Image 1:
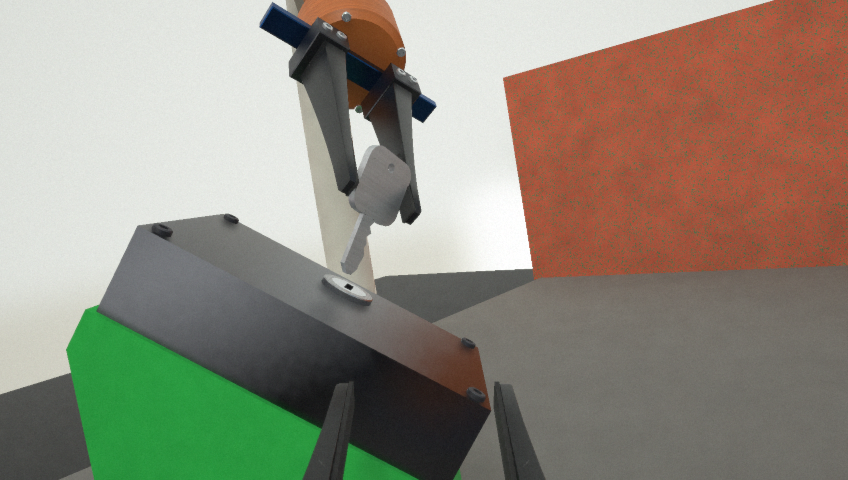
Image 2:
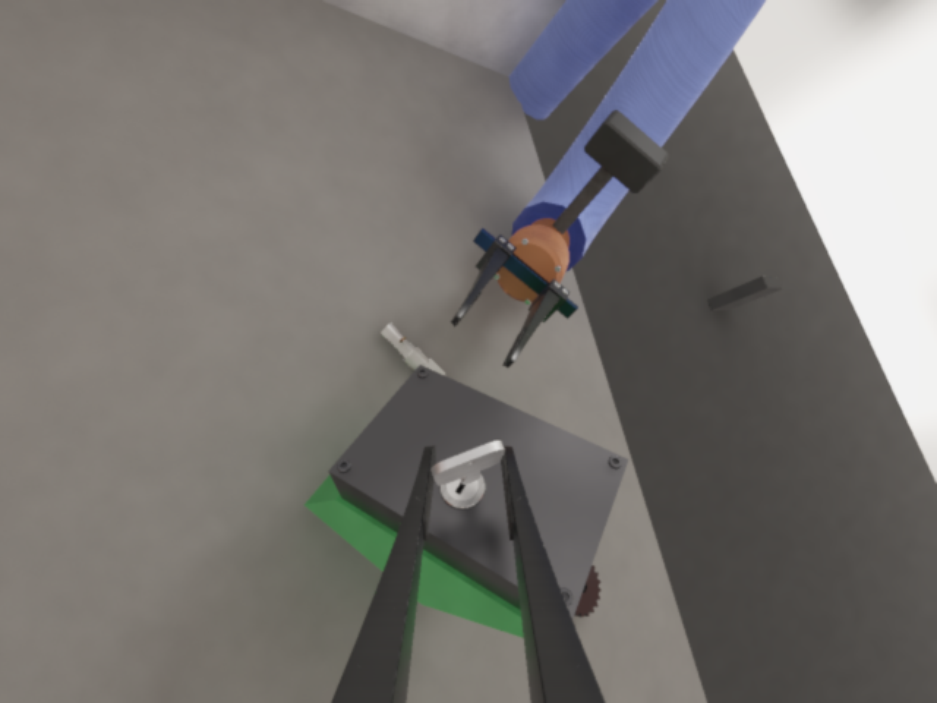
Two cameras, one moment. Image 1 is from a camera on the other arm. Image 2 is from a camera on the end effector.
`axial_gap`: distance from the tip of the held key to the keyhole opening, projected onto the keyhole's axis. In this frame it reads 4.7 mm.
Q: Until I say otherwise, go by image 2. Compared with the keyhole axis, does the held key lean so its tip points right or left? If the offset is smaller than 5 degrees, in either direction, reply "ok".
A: ok
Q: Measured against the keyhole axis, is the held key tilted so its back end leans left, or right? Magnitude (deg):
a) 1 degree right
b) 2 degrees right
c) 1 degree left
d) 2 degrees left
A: d
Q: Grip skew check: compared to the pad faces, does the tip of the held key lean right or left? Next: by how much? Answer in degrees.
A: right, 1 degree
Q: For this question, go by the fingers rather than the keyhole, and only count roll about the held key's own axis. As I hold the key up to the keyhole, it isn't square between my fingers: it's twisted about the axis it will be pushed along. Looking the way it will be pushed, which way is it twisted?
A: Counterclockwise
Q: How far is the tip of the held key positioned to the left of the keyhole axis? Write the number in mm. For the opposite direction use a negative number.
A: -4
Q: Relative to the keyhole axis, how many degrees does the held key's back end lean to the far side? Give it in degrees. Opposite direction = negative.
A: -17
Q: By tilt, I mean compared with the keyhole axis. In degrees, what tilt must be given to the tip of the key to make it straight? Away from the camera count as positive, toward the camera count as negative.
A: -17°
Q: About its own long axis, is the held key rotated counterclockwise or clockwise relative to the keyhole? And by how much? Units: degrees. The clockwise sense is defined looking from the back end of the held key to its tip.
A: clockwise, 39 degrees
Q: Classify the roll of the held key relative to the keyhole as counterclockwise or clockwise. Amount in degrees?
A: clockwise, 39 degrees
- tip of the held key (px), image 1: (346, 273)
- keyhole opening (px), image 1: (348, 287)
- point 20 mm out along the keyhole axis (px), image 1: (372, 242)
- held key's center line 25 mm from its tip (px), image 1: (369, 214)
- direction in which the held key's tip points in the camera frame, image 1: [-0.35, 0.92, -0.18]
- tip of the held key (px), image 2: (470, 480)
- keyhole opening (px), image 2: (462, 485)
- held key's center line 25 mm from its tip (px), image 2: (469, 470)
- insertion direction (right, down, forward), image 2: [-0.01, 0.68, 0.73]
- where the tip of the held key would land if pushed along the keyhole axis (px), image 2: (470, 485)
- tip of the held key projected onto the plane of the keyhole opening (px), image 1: (341, 283)
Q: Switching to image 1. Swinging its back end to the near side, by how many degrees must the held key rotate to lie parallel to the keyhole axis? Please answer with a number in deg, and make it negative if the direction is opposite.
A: 16
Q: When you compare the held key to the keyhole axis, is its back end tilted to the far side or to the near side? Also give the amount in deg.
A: far side, 16 degrees
